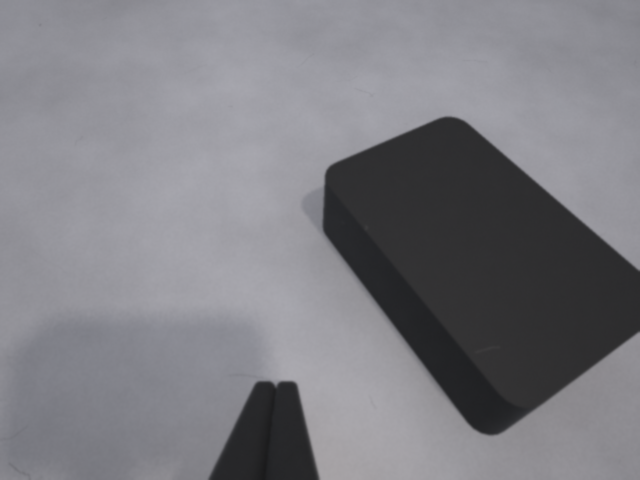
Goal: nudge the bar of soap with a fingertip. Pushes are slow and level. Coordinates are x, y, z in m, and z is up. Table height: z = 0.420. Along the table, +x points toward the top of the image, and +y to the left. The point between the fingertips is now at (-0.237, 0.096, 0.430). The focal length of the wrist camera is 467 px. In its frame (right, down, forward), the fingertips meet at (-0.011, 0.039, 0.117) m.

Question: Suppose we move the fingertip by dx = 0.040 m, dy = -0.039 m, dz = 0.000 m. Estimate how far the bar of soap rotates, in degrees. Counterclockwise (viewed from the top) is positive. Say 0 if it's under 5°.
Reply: -11
